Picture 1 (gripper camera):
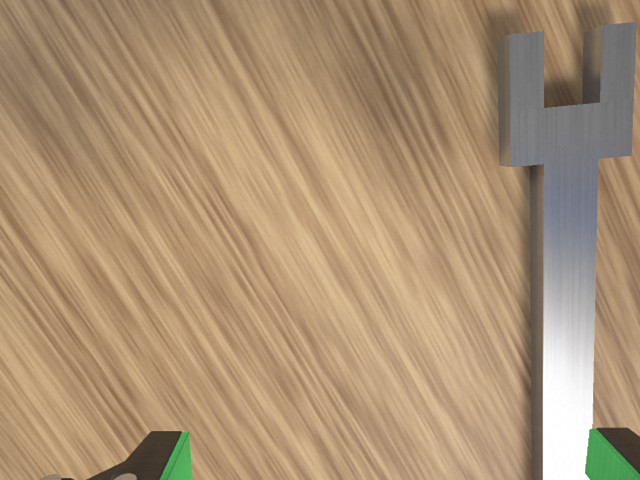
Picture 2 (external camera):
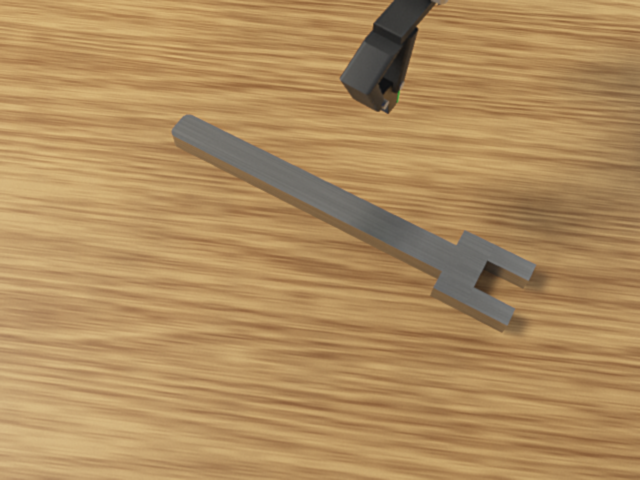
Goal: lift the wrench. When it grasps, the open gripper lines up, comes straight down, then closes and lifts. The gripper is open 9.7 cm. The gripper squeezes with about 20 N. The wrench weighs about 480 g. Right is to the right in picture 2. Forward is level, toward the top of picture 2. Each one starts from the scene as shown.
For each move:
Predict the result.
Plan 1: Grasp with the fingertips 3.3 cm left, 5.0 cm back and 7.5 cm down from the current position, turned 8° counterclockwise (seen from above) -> It's held firmly, and lifts cleanly.
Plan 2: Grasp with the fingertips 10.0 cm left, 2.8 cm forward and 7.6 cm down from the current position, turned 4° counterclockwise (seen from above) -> A finger hits the wrench on the way in.
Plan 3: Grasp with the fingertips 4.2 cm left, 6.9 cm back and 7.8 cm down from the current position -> It's held firmly, and lifts cleanly.
